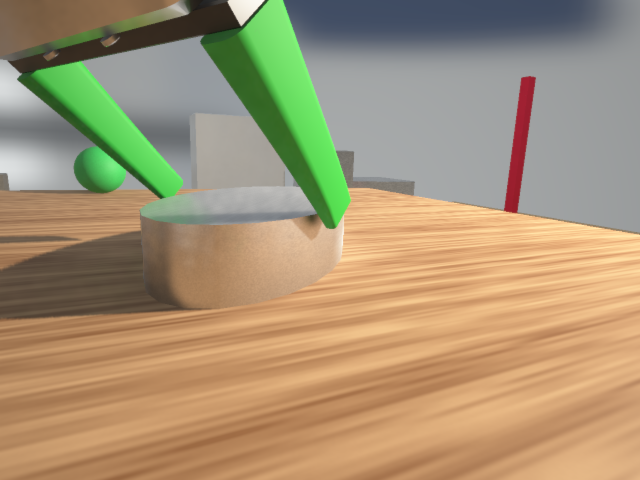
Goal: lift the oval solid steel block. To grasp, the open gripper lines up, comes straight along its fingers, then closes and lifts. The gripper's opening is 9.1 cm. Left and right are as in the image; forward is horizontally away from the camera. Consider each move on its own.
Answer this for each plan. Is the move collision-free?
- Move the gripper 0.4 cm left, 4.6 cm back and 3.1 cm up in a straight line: Yes
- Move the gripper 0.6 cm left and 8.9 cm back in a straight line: Yes
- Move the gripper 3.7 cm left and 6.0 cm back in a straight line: Yes
